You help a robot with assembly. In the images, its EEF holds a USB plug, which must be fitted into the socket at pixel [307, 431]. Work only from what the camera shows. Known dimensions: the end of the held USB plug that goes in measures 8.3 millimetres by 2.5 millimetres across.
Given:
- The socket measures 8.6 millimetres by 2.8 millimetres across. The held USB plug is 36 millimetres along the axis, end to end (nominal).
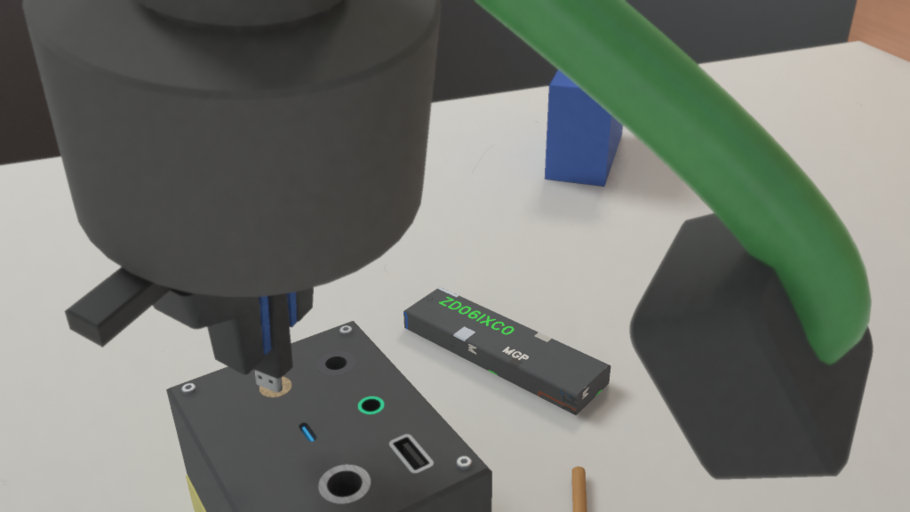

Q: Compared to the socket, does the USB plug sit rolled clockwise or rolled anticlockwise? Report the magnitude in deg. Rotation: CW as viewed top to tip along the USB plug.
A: anticlockwise, 29 degrees
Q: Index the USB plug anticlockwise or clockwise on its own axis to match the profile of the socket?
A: clockwise
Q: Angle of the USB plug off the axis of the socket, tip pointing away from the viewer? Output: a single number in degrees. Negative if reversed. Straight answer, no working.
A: -1
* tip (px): (269, 386)
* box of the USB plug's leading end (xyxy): [256, 380, 282, 393]
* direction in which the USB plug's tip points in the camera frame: [-0.03, 0.86, 0.51]
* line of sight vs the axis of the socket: 47 degrees
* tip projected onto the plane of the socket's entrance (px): (277, 436)
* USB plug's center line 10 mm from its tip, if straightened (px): (264, 357)
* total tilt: 3 degrees
